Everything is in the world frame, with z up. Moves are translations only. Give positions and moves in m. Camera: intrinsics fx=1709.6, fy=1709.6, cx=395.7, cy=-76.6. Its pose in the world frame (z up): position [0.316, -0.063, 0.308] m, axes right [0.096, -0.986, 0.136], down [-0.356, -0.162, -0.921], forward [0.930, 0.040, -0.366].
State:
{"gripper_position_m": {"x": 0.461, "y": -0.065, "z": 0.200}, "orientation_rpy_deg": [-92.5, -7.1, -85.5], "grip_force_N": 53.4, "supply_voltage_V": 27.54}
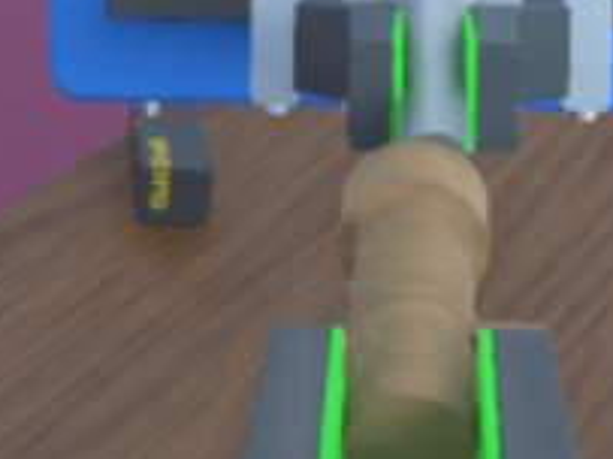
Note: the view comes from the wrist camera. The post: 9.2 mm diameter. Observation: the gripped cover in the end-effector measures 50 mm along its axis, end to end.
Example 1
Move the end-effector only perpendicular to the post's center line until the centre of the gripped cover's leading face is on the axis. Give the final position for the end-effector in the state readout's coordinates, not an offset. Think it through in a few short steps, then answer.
Now at {"x": 0.461, "y": -0.065, "z": 0.200}
Move by {"x": 0.000, "y": -0.002, "z": 0.000}
x: 0.461 + 0.000 = 0.461
y: -0.065 - 0.002 = -0.067
z: 0.200 + 0.000 = 0.200
So: {"x": 0.461, "y": -0.067, "z": 0.200}
